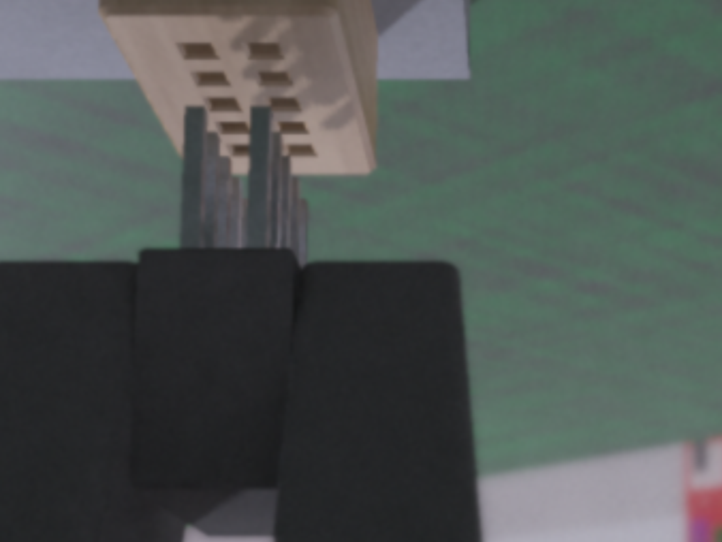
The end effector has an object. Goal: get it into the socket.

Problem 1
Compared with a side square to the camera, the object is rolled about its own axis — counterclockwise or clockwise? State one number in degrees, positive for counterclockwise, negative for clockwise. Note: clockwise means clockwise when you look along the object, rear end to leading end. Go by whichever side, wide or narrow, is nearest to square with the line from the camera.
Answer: 10
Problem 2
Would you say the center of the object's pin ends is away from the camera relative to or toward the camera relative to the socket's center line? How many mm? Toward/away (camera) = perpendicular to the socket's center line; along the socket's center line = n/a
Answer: 0 mm
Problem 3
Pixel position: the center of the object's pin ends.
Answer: (251, 158)
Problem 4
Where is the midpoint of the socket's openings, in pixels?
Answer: (252, 104)
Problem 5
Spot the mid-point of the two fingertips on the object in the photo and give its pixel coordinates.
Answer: (246, 365)
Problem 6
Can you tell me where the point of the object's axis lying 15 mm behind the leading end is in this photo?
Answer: (244, 410)
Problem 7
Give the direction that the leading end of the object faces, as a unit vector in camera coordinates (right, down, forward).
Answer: [0.00, -0.99, 0.16]
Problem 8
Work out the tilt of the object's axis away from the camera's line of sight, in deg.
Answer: 69
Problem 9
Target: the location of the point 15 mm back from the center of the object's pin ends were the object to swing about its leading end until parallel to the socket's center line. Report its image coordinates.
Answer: (244, 410)
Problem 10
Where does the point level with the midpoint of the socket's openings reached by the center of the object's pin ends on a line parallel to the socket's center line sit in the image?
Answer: (253, 105)
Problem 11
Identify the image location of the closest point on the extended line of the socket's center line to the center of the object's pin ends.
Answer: (251, 158)
